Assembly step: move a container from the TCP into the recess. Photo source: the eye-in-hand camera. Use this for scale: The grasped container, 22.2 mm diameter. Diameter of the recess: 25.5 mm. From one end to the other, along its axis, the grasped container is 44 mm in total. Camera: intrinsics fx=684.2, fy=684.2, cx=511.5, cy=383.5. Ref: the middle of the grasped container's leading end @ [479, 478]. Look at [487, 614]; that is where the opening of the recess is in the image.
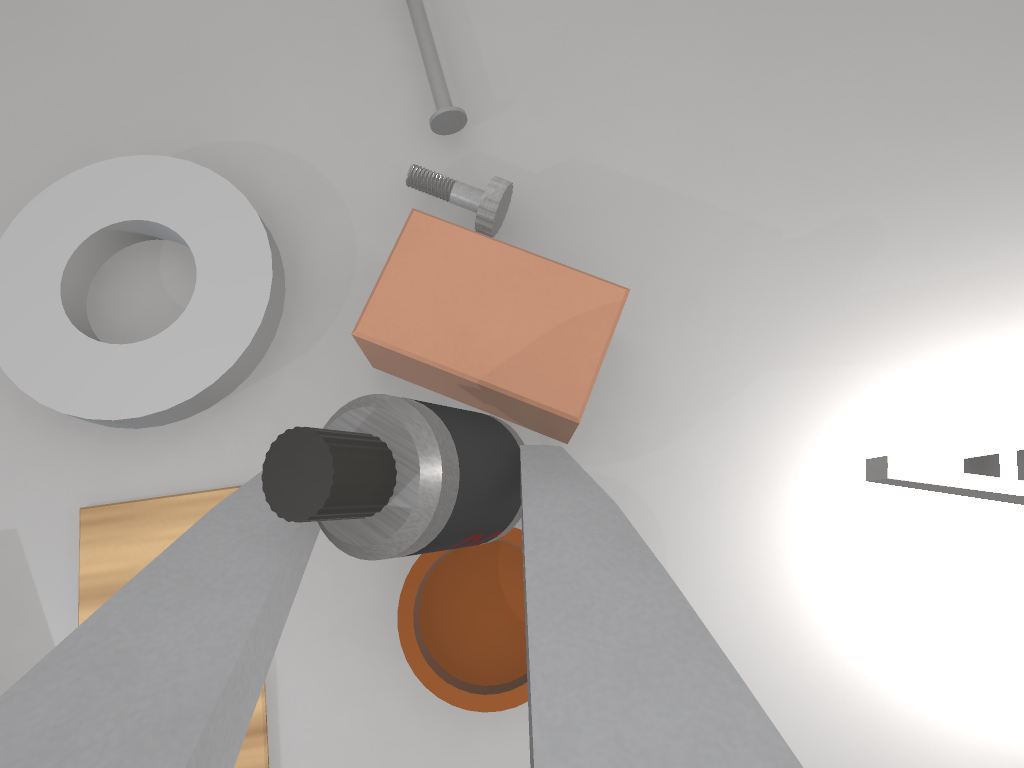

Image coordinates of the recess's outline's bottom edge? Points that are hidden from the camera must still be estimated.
[486, 694]
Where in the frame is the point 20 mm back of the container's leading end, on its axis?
[413, 476]
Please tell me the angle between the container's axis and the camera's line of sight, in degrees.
29
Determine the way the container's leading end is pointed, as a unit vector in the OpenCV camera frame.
[0.44, 0.13, 0.89]
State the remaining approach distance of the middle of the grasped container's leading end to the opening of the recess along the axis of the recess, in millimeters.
Hard to tell when looking along the axis: roughly 2 to 16 mm. A look from the side would help.
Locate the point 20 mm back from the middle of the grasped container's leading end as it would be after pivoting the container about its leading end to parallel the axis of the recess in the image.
[474, 461]
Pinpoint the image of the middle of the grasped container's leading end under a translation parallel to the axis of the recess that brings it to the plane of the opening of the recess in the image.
[479, 481]
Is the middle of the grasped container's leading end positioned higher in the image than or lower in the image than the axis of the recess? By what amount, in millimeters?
23 mm higher
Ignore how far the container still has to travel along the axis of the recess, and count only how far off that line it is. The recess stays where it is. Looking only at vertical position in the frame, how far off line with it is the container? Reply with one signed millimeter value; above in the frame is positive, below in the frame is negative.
+23 mm
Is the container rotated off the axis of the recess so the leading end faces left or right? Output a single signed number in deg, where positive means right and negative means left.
27
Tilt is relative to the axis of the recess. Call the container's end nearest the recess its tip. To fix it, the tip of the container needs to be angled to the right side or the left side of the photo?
It needs to be angled to the left side.
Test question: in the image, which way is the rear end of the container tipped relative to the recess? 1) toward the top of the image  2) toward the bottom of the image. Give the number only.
2
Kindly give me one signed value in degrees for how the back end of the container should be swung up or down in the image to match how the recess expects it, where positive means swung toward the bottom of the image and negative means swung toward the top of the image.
-5°
